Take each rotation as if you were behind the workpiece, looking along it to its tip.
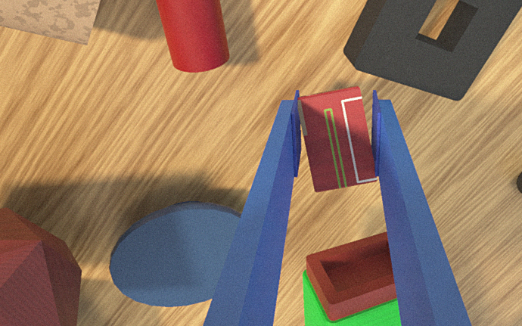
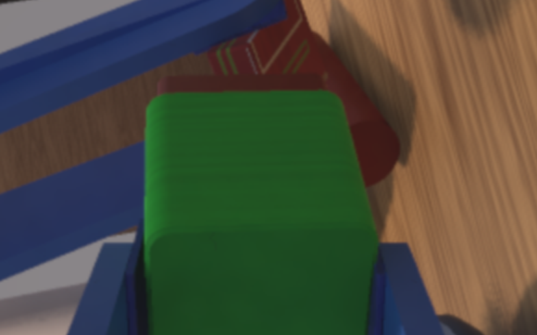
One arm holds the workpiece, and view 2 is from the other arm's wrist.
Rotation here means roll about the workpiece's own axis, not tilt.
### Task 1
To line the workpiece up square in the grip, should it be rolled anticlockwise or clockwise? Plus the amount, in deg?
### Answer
Anticlockwise, 1.8°
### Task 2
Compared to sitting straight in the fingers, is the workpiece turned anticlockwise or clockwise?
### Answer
Clockwise
